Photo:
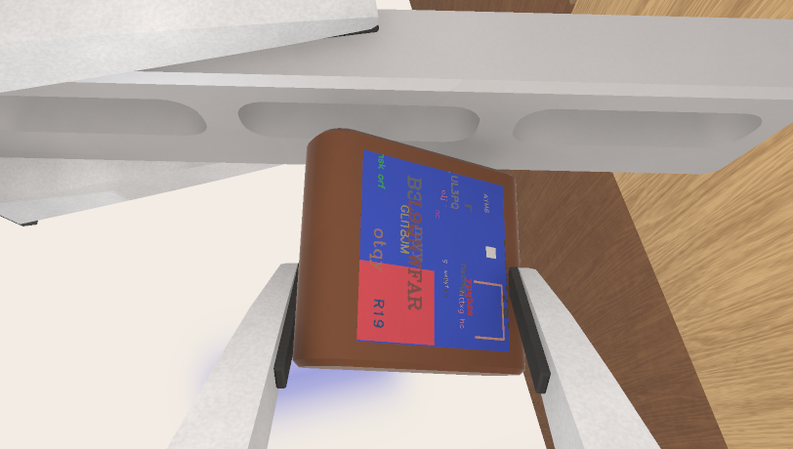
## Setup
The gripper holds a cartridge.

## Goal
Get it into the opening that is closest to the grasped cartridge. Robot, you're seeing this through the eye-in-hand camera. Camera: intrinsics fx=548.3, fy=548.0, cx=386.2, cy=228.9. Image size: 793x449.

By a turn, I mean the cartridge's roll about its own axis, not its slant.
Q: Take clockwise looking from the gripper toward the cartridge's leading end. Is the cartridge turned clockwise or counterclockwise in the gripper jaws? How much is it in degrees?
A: Clockwise, 30°
